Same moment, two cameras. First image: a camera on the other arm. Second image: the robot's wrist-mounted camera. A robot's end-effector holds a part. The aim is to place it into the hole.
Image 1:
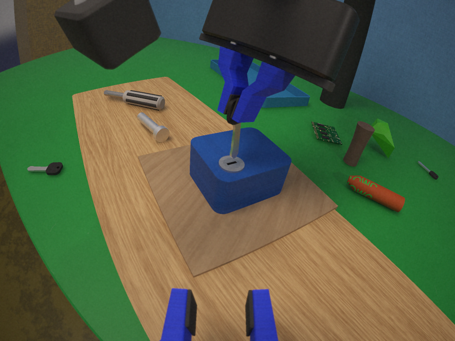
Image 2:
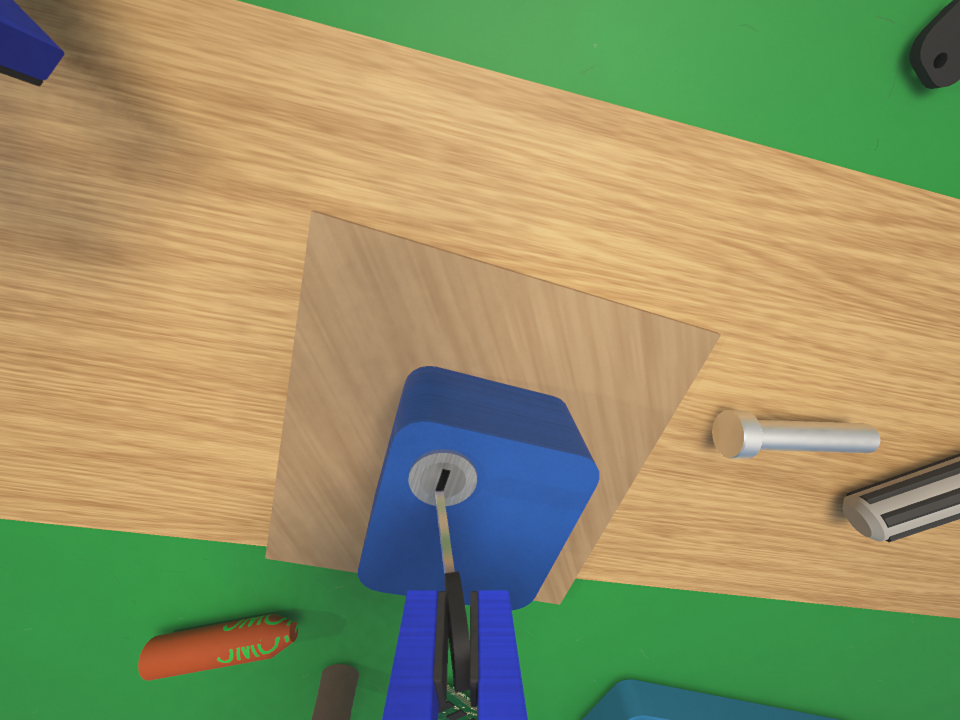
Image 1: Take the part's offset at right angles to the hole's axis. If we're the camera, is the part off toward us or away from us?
toward us
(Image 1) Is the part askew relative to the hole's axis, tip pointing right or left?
Right
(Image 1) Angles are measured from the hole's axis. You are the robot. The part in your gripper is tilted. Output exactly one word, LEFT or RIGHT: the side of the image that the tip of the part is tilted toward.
RIGHT
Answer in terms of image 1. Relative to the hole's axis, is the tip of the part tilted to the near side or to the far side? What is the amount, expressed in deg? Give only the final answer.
6° to the near side
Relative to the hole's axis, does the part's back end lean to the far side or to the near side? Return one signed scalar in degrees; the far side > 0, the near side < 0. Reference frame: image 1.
6
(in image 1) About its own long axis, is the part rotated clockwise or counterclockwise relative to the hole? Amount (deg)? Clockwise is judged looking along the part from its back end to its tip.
17° counterclockwise
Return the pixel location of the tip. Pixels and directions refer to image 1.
[233, 157]
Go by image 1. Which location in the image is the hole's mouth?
[231, 163]
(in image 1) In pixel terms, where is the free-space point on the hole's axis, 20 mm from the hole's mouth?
[235, 143]
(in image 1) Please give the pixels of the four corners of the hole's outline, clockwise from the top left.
[226, 163], [235, 161], [237, 162], [227, 165]
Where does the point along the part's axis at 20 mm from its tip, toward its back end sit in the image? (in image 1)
[235, 135]
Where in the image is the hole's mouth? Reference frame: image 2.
[443, 480]
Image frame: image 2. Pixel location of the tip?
[439, 494]
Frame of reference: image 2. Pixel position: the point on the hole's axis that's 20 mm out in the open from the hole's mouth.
[442, 530]
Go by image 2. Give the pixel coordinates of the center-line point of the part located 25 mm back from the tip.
[448, 566]
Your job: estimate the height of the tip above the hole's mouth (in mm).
6.4
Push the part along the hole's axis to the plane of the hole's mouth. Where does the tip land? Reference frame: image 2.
[439, 479]
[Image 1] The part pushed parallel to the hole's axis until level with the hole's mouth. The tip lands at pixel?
[232, 163]
